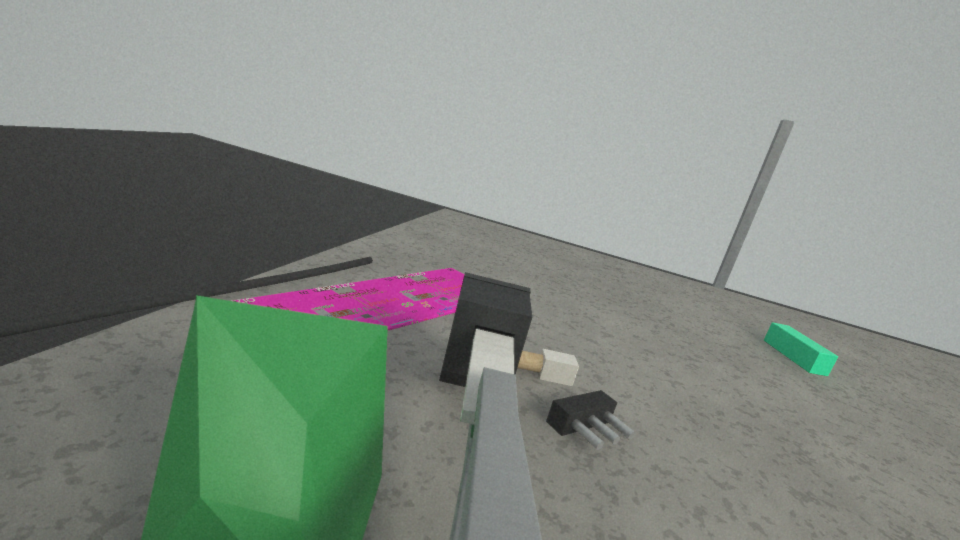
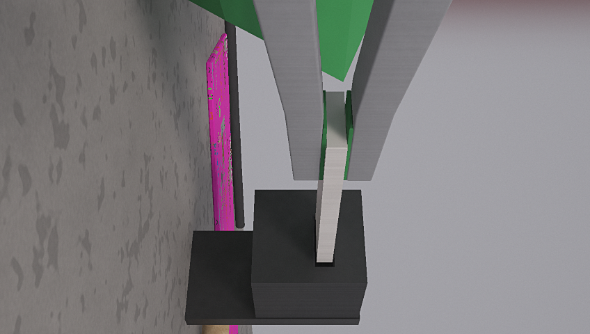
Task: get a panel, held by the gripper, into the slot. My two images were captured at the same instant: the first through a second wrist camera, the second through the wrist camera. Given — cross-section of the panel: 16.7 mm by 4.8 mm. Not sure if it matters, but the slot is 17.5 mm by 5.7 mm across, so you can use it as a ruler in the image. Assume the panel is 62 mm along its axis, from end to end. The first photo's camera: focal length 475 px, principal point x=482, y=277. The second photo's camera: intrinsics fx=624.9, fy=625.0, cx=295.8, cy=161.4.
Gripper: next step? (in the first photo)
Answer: It's lined up and straight, so guide it straight in.
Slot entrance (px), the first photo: x=493, y=335
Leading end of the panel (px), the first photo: x=493, y=338
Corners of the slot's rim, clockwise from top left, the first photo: x=475, y=325, x=513, y=334, x=510, y=346, x=472, y=336
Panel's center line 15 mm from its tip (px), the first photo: x=492, y=353
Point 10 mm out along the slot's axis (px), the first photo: x=492, y=345
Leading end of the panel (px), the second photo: x=323, y=238
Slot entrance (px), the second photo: x=323, y=240
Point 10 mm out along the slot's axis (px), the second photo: x=324, y=225
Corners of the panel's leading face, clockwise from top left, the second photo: x=315, y=214, x=330, y=214, x=332, y=262, x=316, y=262
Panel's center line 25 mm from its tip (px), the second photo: x=327, y=198
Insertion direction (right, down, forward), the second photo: [-0.01, 0.55, 0.84]
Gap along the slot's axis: 2.0 mm
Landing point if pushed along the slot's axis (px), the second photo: x=323, y=241
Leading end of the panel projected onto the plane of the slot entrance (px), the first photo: x=493, y=336
